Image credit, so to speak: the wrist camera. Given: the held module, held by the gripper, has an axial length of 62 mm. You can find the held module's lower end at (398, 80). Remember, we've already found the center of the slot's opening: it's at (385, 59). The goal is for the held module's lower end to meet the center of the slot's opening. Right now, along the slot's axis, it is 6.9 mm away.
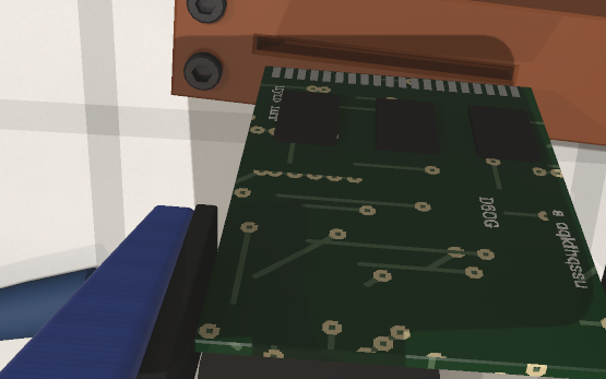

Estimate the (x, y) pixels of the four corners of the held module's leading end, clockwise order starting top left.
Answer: (267, 65), (529, 86), (527, 95), (266, 74)

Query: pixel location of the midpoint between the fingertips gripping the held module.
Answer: (410, 263)

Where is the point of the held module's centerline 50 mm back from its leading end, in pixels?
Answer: (410, 285)

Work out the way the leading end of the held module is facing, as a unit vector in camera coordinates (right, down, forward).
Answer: [0.02, -0.50, 0.87]

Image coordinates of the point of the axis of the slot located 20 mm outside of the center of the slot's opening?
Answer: (388, 102)

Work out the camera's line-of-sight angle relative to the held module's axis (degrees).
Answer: 27°

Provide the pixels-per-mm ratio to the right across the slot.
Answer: 5.9

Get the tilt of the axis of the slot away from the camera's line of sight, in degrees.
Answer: 18°

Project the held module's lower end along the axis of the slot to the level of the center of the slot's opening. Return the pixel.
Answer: (396, 66)

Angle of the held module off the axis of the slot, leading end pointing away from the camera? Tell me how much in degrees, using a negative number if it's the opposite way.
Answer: -7

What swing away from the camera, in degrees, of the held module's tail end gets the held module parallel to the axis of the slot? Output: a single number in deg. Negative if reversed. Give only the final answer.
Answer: -7

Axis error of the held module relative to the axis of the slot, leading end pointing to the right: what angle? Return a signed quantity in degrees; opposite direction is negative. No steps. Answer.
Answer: 1

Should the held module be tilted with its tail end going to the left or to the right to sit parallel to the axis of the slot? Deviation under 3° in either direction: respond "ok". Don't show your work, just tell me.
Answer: ok

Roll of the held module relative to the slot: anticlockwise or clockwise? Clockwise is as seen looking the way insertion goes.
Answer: anticlockwise

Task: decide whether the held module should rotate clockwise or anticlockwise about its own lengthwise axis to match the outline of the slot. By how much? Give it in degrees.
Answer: clockwise, 2°

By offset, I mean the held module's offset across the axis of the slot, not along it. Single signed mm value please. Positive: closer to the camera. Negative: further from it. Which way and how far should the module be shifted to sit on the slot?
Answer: 1.4

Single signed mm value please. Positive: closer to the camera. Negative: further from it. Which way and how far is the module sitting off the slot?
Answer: -1.4
